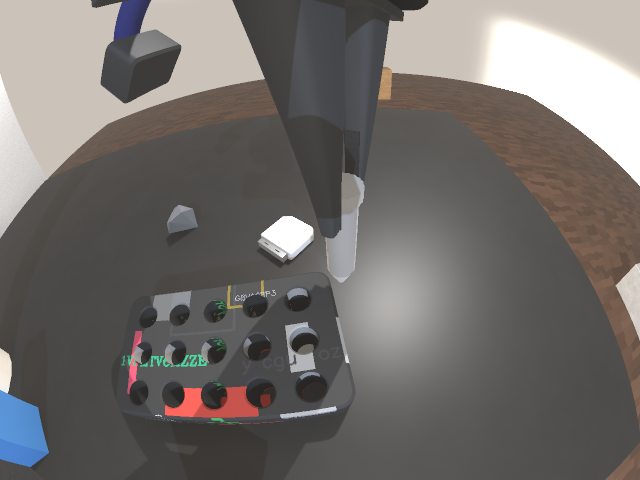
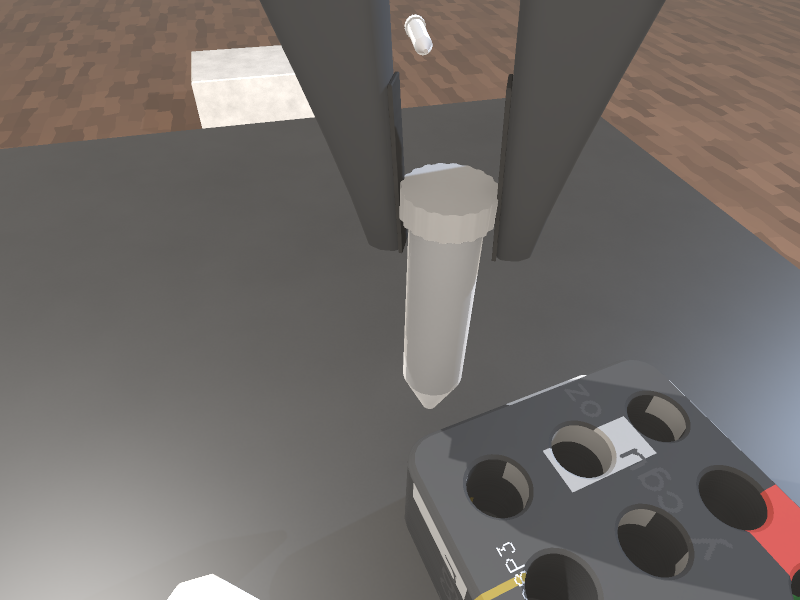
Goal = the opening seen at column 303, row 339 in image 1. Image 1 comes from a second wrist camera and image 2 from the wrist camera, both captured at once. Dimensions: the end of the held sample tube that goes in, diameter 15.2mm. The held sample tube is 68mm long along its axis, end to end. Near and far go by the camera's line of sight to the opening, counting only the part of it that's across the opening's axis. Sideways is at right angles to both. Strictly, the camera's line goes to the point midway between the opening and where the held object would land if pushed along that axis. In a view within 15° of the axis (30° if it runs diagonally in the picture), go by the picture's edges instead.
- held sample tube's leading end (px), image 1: [341, 279]
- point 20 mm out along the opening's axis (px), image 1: [298, 325]
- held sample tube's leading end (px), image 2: [429, 403]
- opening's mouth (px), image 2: [582, 448]
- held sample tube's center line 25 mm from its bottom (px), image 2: [435, 341]
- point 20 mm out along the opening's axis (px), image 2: [603, 403]
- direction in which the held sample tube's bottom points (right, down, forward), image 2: [-0.02, 0.73, 0.68]
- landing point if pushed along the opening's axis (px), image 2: [428, 409]
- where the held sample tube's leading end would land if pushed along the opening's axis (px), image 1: [341, 282]
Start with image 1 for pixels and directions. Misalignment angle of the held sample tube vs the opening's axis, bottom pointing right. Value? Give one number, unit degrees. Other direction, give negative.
0
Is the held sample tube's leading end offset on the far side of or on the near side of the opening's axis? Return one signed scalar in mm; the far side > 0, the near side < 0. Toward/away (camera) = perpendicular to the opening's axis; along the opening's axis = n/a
+34
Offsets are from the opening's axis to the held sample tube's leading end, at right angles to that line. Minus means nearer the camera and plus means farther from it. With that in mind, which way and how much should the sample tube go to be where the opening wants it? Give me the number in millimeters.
-34 mm
